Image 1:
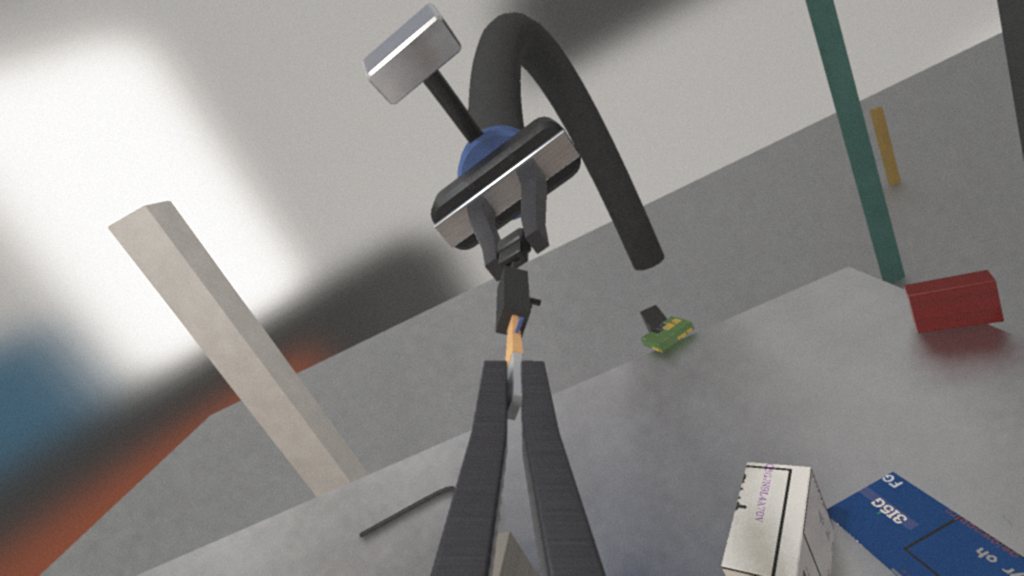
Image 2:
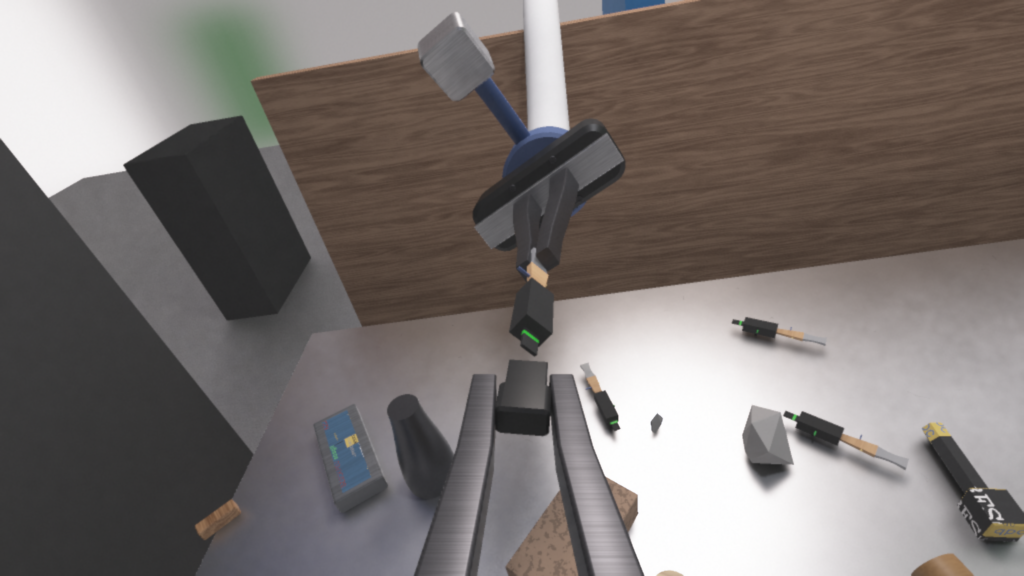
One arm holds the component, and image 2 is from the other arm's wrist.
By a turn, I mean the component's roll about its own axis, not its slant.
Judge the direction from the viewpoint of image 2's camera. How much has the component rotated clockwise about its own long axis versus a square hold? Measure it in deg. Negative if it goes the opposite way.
-14
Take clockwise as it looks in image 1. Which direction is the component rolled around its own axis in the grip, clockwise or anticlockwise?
clockwise
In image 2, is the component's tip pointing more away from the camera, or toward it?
toward
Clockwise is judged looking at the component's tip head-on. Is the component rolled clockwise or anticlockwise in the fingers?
anticlockwise
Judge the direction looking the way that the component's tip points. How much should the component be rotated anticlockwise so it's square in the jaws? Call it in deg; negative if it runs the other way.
+14
